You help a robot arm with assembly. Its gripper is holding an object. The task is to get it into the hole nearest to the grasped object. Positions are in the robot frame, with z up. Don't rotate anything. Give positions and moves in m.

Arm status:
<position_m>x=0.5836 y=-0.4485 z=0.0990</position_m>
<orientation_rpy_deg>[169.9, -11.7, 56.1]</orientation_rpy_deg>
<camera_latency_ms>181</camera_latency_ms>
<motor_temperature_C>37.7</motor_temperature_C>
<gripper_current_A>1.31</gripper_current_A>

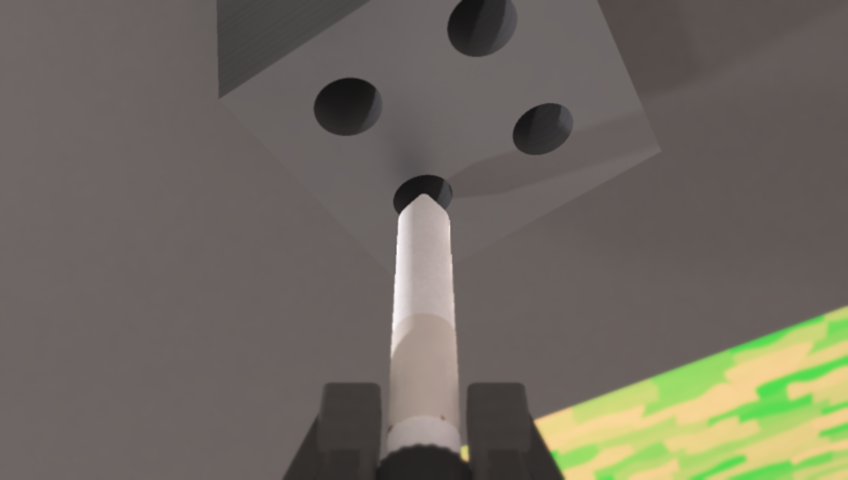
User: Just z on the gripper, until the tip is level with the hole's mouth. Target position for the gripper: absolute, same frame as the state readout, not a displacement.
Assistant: x=0.5836 y=-0.4485 z=0.0986
